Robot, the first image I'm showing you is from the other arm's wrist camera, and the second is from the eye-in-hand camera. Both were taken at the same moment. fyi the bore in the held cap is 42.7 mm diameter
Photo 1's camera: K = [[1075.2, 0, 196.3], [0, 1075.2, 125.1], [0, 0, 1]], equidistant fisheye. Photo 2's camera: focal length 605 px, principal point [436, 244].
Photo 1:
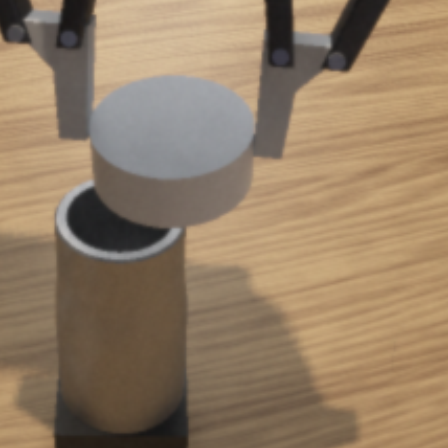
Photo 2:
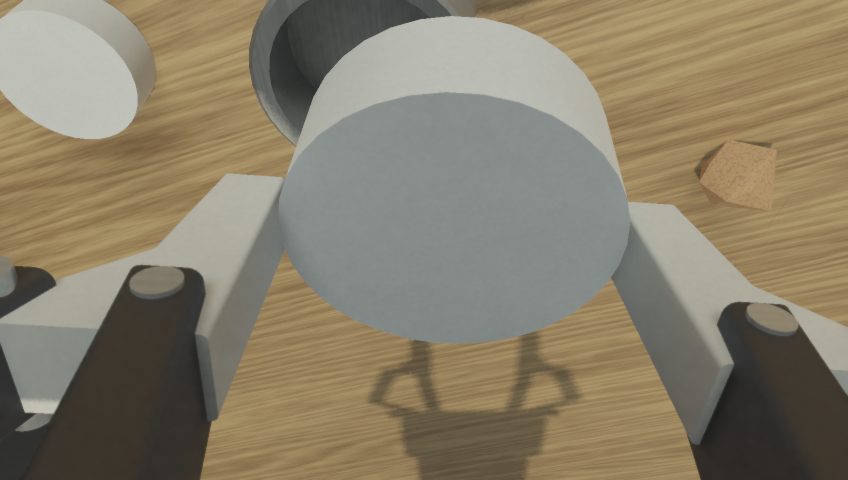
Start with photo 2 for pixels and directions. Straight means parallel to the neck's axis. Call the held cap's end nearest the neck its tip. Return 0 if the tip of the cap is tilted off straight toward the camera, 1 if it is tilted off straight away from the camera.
0
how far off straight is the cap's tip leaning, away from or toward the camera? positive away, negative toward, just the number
-2°
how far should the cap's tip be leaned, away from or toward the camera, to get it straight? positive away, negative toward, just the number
+2°
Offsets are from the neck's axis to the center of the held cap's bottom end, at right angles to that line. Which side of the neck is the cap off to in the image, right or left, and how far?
Right, 16.0 mm
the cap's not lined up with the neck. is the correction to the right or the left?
to the left
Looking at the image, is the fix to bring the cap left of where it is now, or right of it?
The fix is to bring it left.
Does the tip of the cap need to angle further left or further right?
Further left
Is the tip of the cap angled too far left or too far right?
Too far right
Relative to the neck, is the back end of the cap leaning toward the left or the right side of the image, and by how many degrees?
Toward the left side, 2 degrees
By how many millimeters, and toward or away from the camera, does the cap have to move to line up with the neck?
1.0 mm toward the camera.
